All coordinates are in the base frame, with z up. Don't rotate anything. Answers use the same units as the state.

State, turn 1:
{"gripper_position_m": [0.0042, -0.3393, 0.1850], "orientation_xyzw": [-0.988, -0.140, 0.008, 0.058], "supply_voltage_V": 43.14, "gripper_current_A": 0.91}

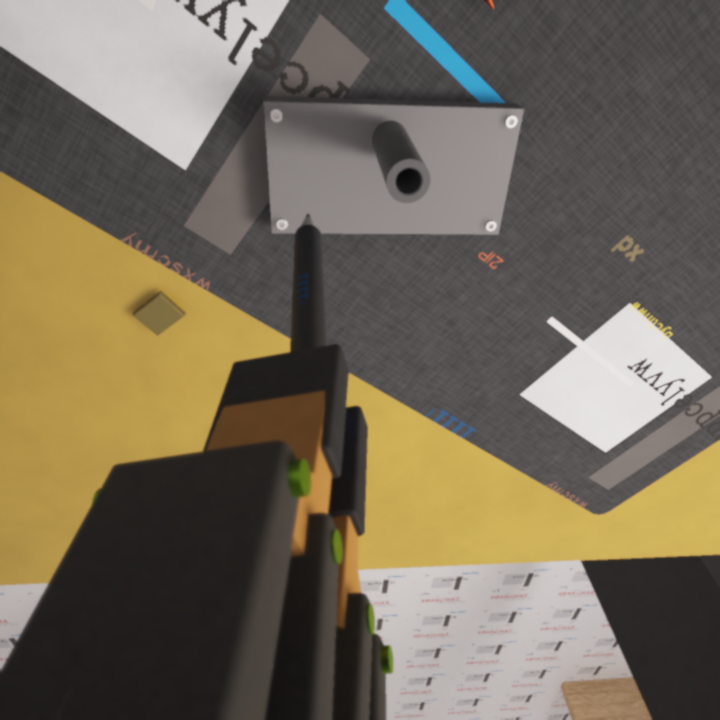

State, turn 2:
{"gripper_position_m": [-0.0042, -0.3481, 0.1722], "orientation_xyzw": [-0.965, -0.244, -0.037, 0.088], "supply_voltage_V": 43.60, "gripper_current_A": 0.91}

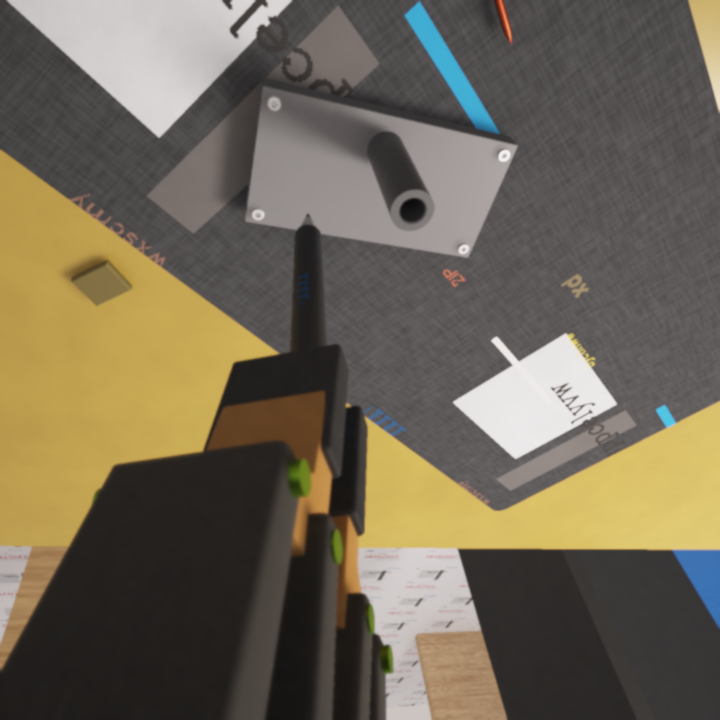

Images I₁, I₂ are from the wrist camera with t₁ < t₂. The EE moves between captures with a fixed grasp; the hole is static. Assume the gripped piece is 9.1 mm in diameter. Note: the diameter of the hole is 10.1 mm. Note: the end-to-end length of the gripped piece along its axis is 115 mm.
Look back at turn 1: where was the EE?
[0.0042, -0.3393, 0.1850]
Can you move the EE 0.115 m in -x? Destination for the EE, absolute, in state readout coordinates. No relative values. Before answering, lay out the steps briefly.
Now at [-0.0042, -0.3481, 0.1722]
Move by [-0.1150, 0.0000, 0.0000]
x: -0.0042 - 0.1150 = -0.1192
y: -0.3481 + 0.0000 = -0.3481
z: 0.1722 + 0.0000 = 0.1722
=> [-0.1192, -0.3481, 0.1722]
